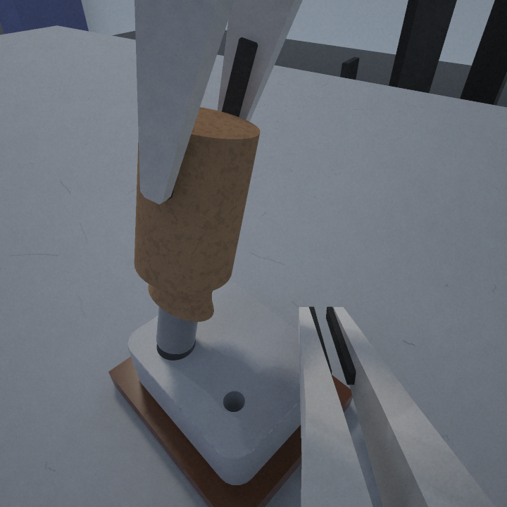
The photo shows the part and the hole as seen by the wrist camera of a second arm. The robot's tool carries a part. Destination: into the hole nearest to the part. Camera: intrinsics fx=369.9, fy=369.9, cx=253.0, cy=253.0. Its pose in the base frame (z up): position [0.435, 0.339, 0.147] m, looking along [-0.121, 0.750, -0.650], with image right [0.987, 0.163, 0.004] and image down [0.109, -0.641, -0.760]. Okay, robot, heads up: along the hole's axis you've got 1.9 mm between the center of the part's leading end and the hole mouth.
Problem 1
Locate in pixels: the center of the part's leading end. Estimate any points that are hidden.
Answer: [175, 340]
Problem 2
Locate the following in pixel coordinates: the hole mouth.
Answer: [176, 343]
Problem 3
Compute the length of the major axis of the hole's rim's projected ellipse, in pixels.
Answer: 40 px
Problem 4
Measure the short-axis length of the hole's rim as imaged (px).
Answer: 31 px
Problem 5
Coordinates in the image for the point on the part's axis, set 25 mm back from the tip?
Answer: [182, 286]
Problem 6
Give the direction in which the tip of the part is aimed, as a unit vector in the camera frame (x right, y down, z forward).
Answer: [-0.19, 0.84, 0.51]
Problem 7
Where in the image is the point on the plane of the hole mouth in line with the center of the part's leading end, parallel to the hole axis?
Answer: [176, 343]
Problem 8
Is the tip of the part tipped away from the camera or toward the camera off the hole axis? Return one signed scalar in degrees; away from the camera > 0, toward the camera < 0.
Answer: -5
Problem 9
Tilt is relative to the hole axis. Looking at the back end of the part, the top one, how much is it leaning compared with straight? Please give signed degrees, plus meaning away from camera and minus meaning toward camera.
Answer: +5°
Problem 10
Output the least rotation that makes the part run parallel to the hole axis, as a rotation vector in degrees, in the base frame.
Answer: [11, -9, 0]
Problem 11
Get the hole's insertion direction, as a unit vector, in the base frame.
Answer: [0.00, 0.00, -1.00]
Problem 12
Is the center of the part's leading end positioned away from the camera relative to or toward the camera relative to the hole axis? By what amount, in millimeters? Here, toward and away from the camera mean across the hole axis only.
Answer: 0 mm
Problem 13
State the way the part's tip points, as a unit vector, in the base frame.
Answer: [-0.16, -0.18, -0.97]
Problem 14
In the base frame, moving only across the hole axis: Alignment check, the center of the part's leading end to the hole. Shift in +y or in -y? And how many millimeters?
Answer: 0 mm
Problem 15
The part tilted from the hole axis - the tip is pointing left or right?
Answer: left
